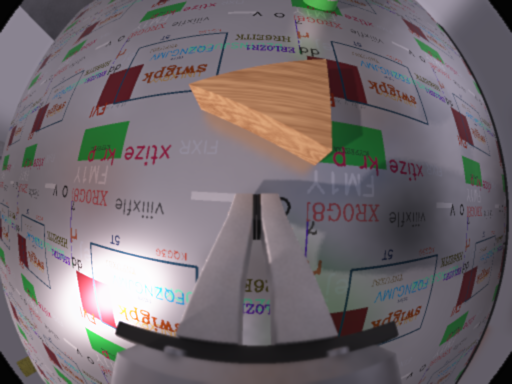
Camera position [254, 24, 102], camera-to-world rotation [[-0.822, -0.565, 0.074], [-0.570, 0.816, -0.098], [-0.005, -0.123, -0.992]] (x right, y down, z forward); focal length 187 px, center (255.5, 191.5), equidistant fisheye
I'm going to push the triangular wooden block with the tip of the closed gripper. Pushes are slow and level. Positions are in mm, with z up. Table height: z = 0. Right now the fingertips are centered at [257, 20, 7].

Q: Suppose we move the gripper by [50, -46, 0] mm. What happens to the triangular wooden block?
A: It slides, and turns clockwise by about 35° (seen from above).
